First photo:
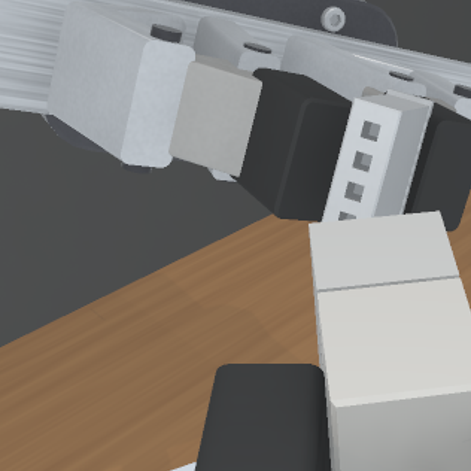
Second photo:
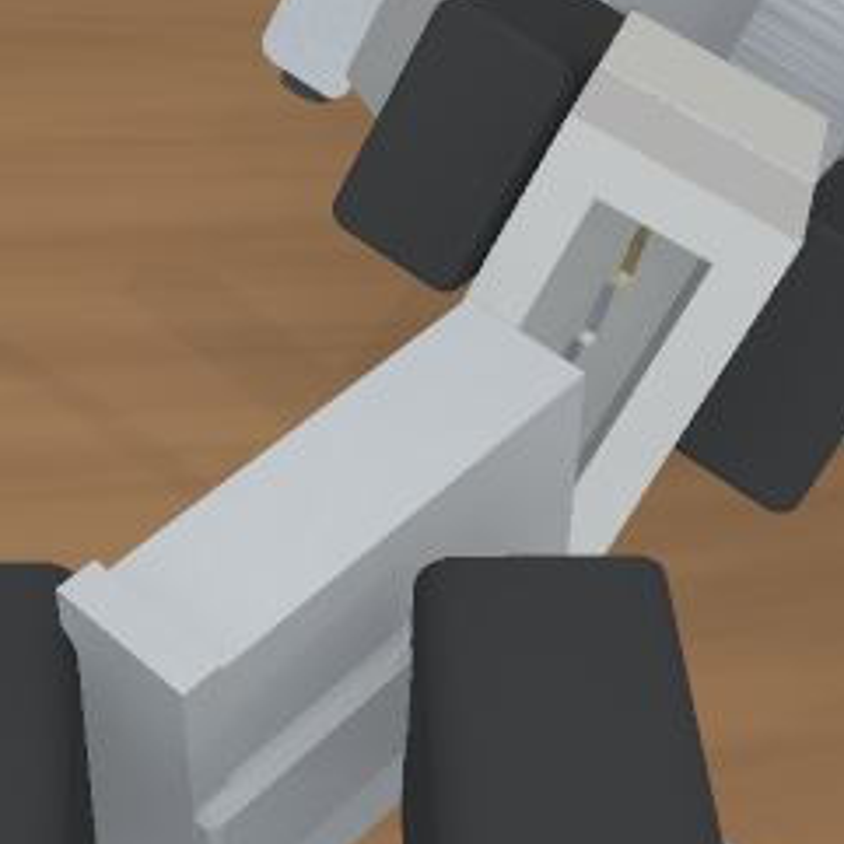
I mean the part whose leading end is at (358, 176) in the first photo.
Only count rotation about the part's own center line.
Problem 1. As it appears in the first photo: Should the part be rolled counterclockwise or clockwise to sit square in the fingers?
Counterclockwise
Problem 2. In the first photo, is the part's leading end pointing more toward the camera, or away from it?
Toward
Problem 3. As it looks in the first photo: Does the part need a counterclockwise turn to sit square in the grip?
Yes
